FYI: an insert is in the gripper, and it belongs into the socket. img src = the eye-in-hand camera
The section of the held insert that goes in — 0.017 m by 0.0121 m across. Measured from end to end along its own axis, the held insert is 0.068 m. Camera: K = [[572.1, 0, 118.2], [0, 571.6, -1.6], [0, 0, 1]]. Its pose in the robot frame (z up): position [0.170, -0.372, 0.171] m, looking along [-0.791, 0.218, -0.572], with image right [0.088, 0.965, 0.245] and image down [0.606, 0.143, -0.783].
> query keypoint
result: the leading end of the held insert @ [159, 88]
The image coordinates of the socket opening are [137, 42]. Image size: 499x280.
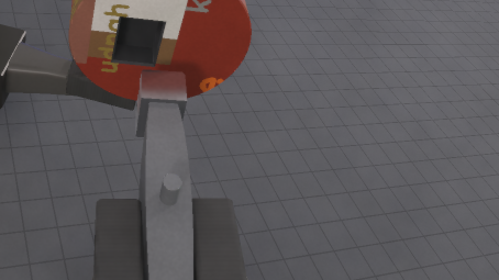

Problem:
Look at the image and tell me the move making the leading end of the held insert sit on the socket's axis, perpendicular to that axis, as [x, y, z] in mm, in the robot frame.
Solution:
[-0.5, -7.3, 4.1]
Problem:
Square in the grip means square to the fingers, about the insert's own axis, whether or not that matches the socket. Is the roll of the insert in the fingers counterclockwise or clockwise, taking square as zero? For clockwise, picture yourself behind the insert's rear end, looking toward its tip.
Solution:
Clockwise
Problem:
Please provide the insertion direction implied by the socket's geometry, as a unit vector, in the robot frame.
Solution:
[-1.00, 0.09, 0.03]
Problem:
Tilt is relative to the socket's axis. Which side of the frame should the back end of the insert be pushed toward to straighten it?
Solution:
Right
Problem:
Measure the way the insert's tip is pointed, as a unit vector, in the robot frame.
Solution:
[-0.99, 0.10, 0.08]
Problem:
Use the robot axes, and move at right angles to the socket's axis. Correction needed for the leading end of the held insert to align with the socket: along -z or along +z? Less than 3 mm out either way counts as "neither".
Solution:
+z
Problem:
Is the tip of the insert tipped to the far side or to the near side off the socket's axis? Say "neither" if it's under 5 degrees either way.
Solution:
neither
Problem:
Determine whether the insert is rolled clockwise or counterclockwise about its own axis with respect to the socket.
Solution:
Counterclockwise
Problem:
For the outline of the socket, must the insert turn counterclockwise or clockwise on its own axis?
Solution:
Clockwise
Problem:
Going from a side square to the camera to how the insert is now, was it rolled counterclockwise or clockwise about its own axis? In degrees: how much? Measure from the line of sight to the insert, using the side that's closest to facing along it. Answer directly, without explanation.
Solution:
Clockwise, 8 degrees
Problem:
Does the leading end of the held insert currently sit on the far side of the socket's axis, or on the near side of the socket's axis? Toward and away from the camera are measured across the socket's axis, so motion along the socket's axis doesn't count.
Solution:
Far side
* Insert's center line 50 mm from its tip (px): [165, 263]
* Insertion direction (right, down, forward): [0.01, -0.62, 0.79]
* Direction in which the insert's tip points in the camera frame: [0.03, -0.65, 0.76]
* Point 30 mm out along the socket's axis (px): [140, 121]
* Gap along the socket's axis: 13 mm
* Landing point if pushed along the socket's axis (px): [157, 56]
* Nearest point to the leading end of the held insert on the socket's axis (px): [138, 74]
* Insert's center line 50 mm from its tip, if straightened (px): [171, 259]
